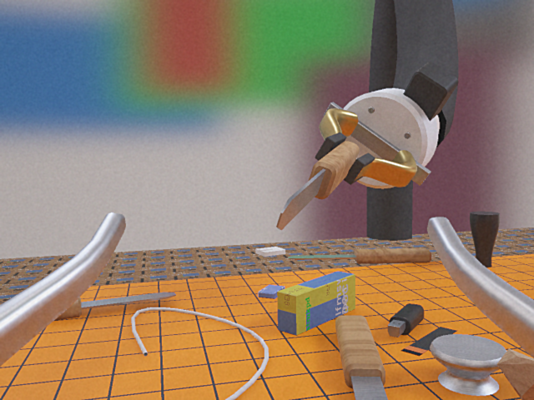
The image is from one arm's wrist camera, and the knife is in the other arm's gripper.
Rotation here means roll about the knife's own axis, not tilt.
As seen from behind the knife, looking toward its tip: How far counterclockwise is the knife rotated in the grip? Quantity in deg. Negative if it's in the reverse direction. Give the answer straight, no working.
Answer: -14
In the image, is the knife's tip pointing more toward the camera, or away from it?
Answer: Toward
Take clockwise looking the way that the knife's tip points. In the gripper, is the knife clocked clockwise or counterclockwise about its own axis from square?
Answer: Clockwise
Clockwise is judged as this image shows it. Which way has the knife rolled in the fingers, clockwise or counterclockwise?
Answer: Counterclockwise
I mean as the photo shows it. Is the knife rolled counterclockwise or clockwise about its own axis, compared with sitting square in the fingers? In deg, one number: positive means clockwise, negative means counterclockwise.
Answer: -14
